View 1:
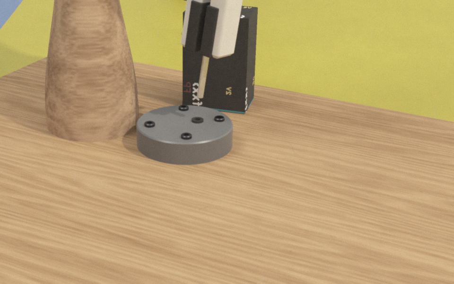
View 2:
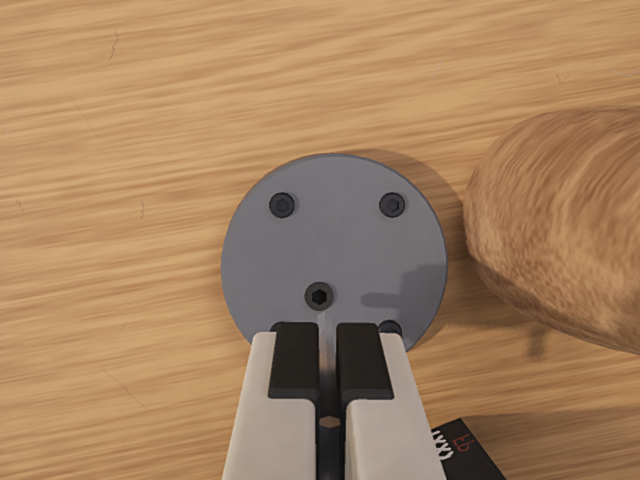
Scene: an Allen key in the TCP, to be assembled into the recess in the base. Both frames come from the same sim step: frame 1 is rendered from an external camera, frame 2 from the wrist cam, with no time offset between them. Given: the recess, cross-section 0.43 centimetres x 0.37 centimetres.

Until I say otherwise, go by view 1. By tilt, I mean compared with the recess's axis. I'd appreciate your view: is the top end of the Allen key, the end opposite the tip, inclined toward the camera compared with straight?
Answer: No

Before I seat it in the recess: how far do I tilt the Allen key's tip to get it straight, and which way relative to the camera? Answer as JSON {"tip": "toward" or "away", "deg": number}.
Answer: {"tip": "away", "deg": 1.9}

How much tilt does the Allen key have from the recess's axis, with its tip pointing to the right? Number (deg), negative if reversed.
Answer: -7.5

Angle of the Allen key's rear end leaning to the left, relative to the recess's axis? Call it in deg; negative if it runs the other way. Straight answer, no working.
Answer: -7.5

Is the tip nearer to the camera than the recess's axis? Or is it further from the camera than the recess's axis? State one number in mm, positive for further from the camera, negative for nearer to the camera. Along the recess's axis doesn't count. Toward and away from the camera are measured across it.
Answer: 2

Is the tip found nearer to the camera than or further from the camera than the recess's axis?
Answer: further
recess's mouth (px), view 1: (197, 119)
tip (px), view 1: (199, 97)
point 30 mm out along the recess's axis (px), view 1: (198, 72)
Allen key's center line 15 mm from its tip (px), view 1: (203, 74)
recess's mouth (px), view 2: (319, 297)
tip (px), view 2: (324, 318)
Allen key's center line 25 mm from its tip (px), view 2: (326, 362)
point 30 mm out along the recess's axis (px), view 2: (332, 328)
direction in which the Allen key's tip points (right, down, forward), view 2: [0.00, -0.23, 0.97]
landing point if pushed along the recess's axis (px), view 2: (319, 304)
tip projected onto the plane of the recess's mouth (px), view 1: (199, 118)

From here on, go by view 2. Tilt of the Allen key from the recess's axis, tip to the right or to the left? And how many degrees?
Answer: 4.9° right
